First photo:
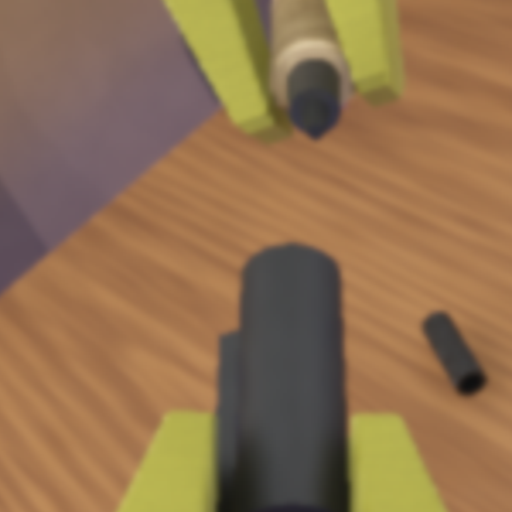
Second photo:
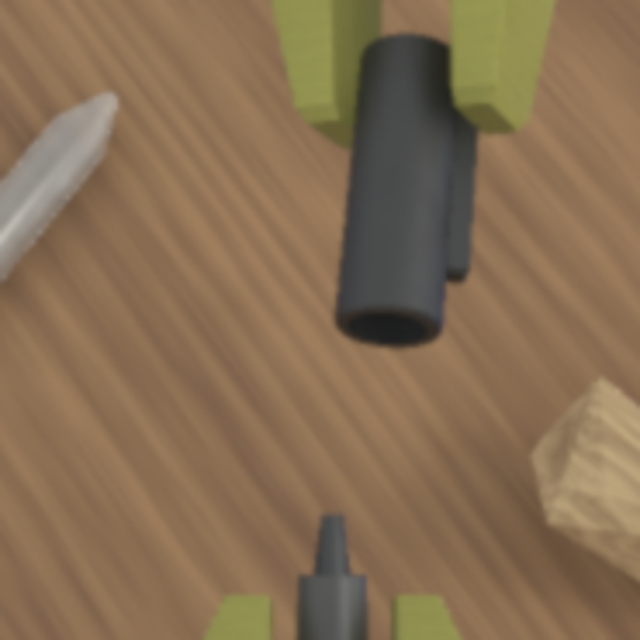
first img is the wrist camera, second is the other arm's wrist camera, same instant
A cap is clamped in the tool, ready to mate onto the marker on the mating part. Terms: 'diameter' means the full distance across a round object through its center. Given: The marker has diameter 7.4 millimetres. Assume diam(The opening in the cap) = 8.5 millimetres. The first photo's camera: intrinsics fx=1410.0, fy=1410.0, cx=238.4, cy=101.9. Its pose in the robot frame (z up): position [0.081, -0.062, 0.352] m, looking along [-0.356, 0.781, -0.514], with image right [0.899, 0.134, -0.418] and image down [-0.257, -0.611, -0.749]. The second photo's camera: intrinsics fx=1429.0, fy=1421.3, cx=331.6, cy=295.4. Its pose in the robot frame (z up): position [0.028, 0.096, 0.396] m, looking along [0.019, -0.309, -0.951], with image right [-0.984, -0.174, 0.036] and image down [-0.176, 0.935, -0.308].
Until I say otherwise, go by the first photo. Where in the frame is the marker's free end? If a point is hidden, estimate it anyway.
(315,132)
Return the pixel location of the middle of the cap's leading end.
(291,275)
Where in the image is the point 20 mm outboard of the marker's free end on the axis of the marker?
(318,215)
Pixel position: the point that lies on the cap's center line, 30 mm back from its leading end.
(292,507)
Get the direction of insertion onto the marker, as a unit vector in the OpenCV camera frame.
[0.03, -0.44, 0.90]
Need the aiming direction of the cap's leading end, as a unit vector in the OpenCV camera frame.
[0.02, -0.66, 0.75]
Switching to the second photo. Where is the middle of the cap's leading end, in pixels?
(388,328)
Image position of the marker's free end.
(332,514)
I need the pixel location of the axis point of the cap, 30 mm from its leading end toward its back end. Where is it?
(408,87)
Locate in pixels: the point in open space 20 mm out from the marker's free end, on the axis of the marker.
(332,314)
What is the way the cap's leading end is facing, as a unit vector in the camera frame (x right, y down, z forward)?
[-0.09, 0.91, -0.40]
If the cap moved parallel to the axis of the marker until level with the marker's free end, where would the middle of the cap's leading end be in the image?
(389,515)
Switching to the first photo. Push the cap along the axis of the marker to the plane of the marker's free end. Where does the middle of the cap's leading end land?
(291,191)
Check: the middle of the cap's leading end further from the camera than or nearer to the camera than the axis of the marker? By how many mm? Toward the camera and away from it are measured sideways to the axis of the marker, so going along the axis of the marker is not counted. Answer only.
Further, 8.2 mm
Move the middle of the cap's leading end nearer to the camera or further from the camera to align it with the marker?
Nearer
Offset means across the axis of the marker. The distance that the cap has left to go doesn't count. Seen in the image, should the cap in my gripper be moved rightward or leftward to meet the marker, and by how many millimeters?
Rightward, 3.2 mm
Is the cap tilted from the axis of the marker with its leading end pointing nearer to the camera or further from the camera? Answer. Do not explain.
Nearer
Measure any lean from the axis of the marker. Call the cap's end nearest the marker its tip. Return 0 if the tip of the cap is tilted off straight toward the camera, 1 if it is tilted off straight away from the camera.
0
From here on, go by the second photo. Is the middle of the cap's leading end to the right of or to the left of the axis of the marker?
Right
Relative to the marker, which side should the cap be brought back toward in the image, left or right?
Left
